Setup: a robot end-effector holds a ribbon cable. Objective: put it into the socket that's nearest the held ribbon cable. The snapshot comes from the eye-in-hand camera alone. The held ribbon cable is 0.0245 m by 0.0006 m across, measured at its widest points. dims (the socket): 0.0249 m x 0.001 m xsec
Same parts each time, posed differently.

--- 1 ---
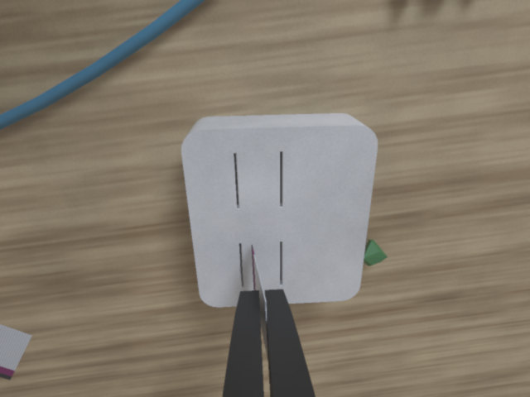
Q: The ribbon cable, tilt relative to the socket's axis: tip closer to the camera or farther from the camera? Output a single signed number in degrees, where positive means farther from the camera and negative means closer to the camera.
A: +8
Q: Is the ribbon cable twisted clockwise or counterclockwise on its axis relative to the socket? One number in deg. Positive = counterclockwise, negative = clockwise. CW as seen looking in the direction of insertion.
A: 0
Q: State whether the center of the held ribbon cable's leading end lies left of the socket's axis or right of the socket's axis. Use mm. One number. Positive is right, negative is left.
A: +5.5
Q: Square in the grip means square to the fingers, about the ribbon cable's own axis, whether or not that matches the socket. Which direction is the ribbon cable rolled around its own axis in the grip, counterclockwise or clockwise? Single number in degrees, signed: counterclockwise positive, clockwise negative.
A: +1
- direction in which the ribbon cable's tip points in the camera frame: [-0.15, -0.29, 0.94]

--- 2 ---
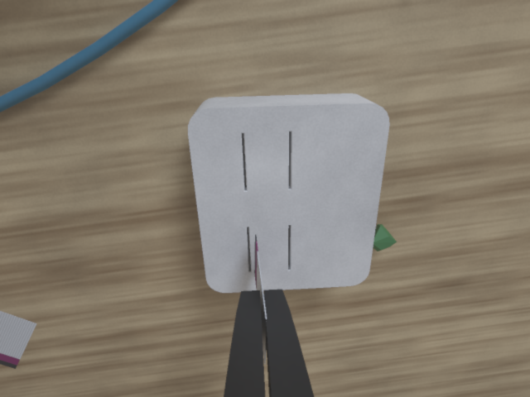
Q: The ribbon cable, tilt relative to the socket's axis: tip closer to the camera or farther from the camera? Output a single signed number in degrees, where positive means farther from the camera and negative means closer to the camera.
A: -11
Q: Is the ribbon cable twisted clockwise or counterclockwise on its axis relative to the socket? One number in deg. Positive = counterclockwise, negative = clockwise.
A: -2
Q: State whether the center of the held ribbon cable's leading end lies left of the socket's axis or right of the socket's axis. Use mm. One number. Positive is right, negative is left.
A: +2.9
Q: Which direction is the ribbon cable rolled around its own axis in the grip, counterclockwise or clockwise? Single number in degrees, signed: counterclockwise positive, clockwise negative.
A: -2
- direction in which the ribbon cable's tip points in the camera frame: [-0.12, -0.59, 0.80]
